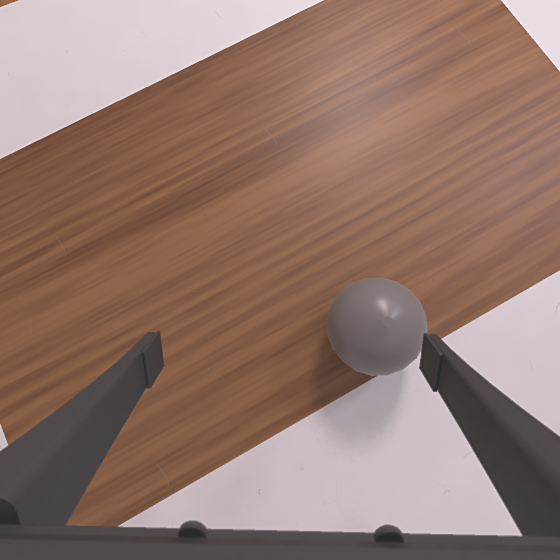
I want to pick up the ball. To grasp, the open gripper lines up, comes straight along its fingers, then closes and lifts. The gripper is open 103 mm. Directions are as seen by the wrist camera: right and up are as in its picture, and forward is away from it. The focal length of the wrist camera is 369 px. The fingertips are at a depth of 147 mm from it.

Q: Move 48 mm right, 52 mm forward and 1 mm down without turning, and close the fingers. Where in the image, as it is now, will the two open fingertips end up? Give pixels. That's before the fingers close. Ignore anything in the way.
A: [281, 333] and [473, 334]

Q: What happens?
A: It's held firmly, and lifts cleanly.
